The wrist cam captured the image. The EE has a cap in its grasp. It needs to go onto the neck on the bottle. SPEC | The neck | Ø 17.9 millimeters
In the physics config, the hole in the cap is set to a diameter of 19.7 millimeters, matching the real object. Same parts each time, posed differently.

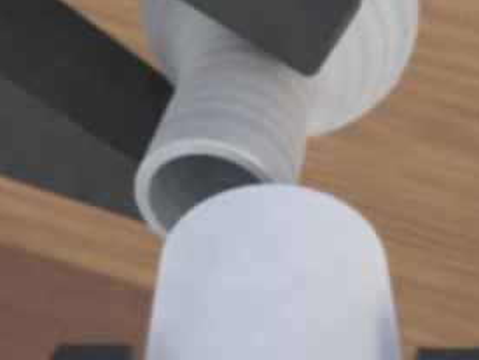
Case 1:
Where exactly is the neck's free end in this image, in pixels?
(210, 205)
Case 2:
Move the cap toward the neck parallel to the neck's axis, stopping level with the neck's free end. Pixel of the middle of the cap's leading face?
(283, 223)

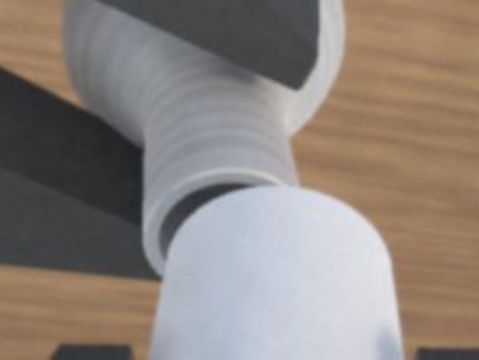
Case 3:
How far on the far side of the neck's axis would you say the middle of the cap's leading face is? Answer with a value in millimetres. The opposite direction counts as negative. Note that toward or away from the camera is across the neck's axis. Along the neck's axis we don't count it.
1.7
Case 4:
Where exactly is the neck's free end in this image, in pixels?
(226, 236)
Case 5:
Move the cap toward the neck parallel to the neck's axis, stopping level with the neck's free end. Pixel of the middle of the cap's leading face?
(272, 240)

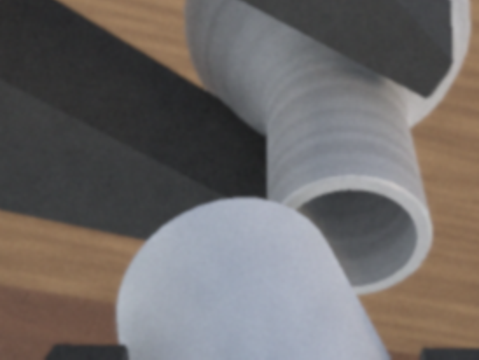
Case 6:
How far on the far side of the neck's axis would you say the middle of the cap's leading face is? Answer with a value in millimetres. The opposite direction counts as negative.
2.3
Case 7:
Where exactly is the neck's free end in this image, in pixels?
(349, 240)
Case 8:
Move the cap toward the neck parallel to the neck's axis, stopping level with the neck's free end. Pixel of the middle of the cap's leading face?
(231, 256)

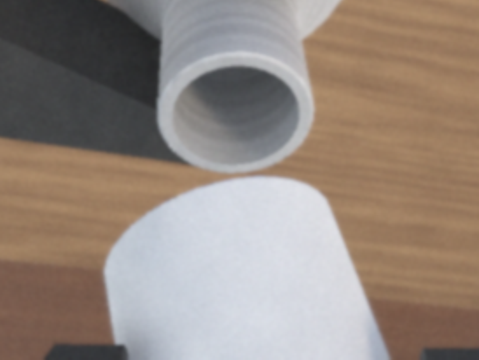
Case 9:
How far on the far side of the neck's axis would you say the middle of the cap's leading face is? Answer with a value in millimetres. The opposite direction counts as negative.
3.9
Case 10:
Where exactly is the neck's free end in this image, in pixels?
(236, 117)
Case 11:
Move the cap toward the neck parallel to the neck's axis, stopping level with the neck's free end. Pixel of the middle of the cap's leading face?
(217, 144)
